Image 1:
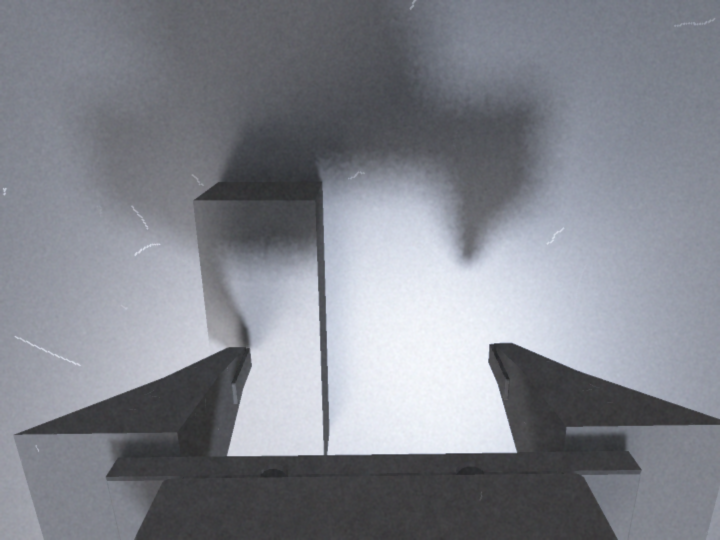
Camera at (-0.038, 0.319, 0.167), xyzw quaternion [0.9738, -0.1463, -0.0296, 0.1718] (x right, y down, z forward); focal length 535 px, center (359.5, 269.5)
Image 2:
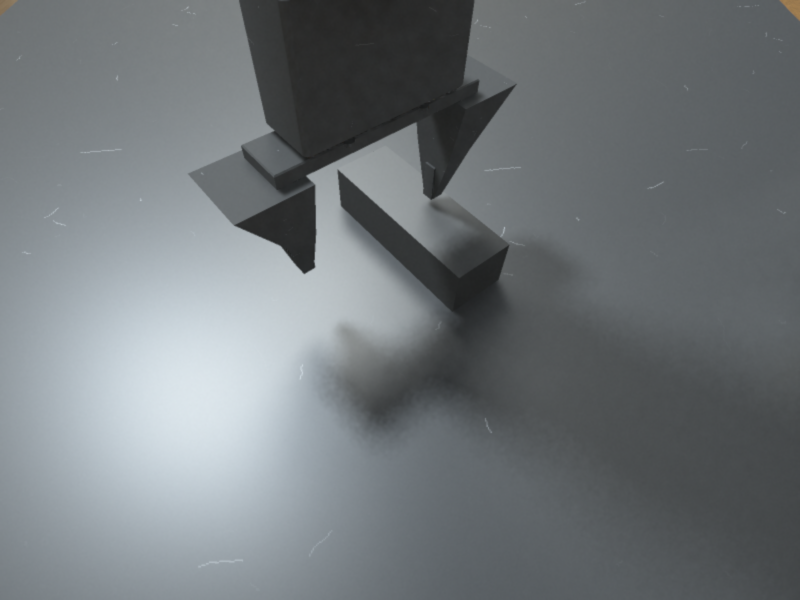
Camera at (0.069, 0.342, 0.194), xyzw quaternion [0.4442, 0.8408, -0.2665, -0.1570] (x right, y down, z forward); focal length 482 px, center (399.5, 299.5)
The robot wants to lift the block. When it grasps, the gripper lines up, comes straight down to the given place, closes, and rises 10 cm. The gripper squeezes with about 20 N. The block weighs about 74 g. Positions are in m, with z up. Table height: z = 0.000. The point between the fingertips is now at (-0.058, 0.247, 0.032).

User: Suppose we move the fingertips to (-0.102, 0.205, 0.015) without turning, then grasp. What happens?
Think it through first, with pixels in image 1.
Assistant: Open fingertips: (187, 464) and (381, 461)
Their height above the table: 0.015 m
Way in: clear.
The fingers overlap it by 0.012 m from their tips.
Width at the pads: 0.032 m
Once gripped, the pads press on it head-on.
Weight: about 74 g
Center of mass: (272, 335), 0.047 m horizontally from the middle of where it's gripped
The pads can hold that.
Answer: It's held firmly, and lifts cleanly.
